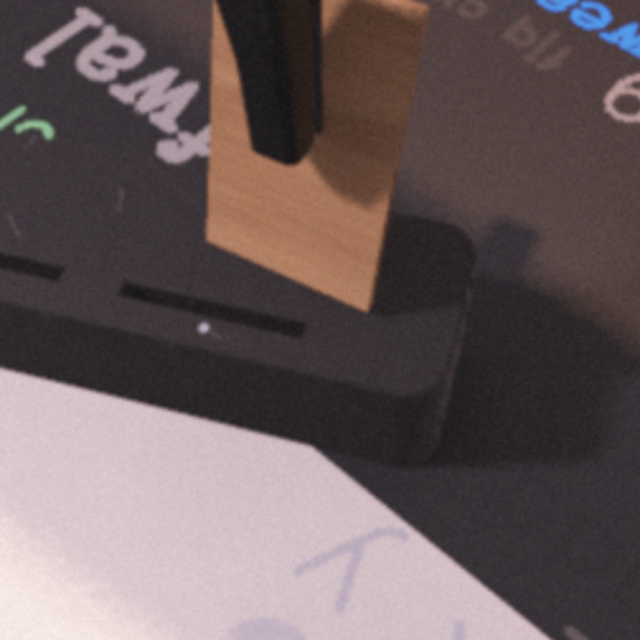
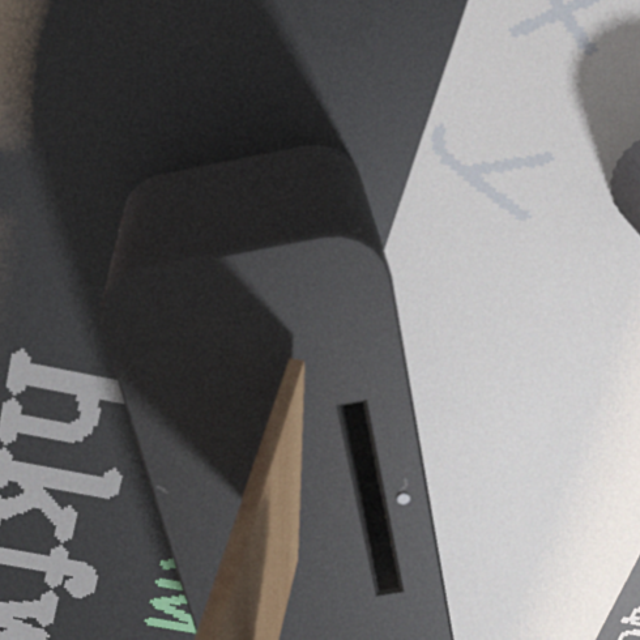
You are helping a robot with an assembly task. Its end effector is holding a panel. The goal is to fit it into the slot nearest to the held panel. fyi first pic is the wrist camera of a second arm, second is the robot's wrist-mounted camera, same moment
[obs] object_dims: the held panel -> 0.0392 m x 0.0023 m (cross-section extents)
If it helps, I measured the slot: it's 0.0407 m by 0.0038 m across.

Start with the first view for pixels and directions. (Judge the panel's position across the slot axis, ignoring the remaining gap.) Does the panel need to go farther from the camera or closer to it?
Closer to the camera, by 3.9 mm.

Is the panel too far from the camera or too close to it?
Too far from the camera, by 3.9 mm.

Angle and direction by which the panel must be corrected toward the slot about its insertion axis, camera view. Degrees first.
12° counterclockwise

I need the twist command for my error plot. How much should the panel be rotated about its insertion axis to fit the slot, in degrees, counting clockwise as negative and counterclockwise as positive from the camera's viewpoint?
12°

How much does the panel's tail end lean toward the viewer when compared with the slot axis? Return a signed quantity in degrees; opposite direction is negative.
-10

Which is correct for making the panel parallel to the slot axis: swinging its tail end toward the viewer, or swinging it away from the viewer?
toward
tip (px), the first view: (287, 272)
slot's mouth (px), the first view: (212, 307)
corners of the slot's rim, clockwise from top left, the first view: (127, 280), (307, 321), (301, 336), (120, 294)
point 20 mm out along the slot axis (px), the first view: (200, 253)
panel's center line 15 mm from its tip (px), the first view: (293, 220)
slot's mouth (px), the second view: (371, 502)
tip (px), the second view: (294, 462)
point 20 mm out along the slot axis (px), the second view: (389, 597)
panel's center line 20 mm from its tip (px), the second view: (269, 551)
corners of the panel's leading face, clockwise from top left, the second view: (290, 357), (304, 359), (297, 558), (284, 555)
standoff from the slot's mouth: 2.8 mm
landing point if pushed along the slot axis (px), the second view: (293, 450)
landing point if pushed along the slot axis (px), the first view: (288, 280)

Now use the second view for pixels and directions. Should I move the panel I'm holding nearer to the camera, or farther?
I should move it farther.

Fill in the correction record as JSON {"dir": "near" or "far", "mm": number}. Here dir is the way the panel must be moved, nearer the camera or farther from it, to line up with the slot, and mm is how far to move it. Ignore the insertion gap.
{"dir": "far", "mm": 12.8}
